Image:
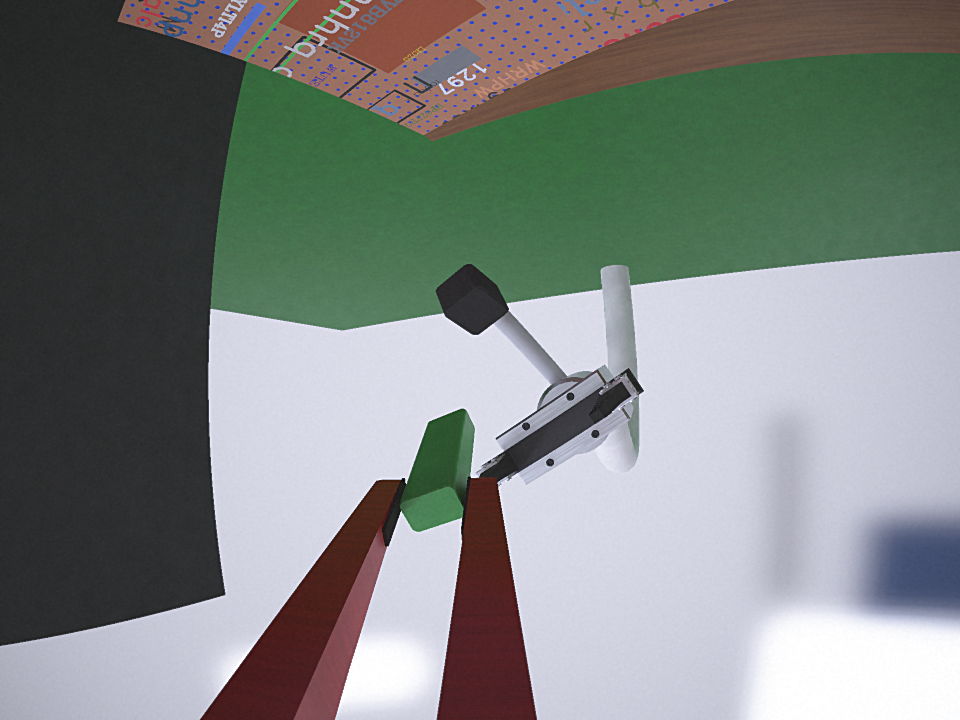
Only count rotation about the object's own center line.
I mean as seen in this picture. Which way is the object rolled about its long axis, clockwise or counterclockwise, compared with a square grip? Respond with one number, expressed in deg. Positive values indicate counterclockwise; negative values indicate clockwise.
20.4
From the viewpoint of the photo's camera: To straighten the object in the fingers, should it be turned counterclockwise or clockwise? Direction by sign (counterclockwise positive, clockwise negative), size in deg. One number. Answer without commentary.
-20.4
